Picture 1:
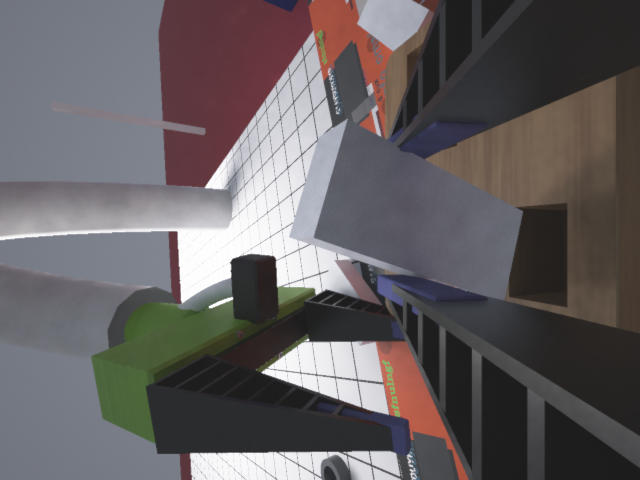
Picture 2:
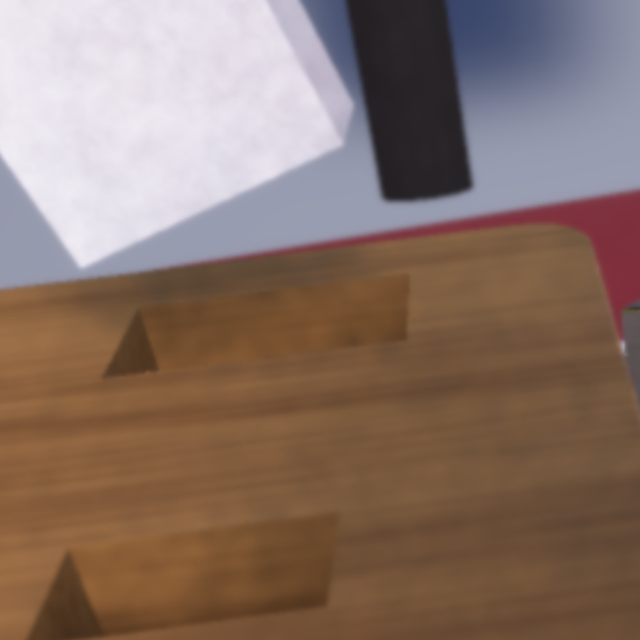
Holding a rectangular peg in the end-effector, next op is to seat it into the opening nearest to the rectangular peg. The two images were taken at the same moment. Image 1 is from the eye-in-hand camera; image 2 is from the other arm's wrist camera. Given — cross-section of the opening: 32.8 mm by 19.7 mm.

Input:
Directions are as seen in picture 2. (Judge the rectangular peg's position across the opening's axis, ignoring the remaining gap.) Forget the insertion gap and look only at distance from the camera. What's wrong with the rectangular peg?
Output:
Too close to the camera.

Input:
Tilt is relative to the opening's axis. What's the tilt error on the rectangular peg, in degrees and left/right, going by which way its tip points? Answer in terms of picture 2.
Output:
17° right
